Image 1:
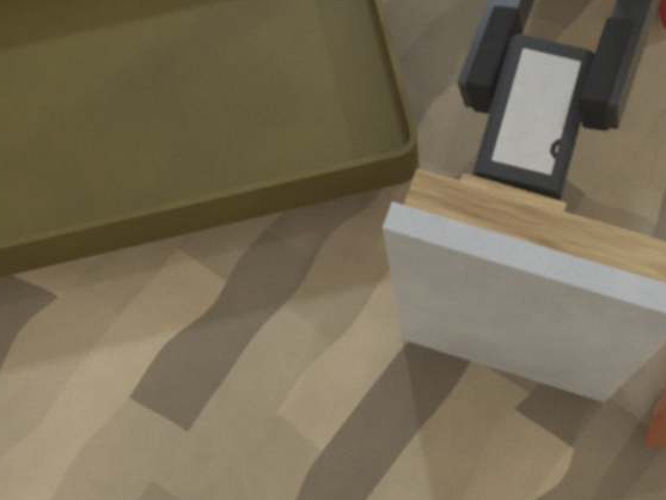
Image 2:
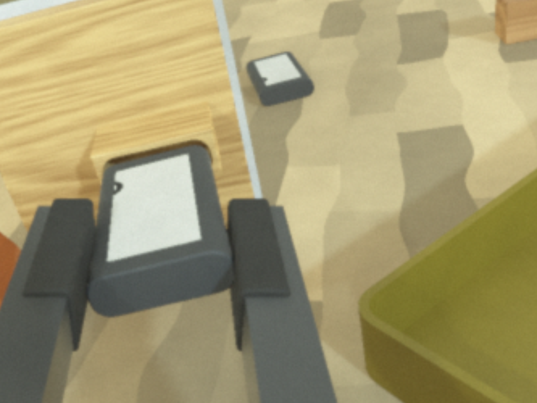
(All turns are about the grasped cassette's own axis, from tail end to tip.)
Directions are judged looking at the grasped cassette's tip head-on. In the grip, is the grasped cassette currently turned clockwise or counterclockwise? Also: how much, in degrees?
14 deg clockwise
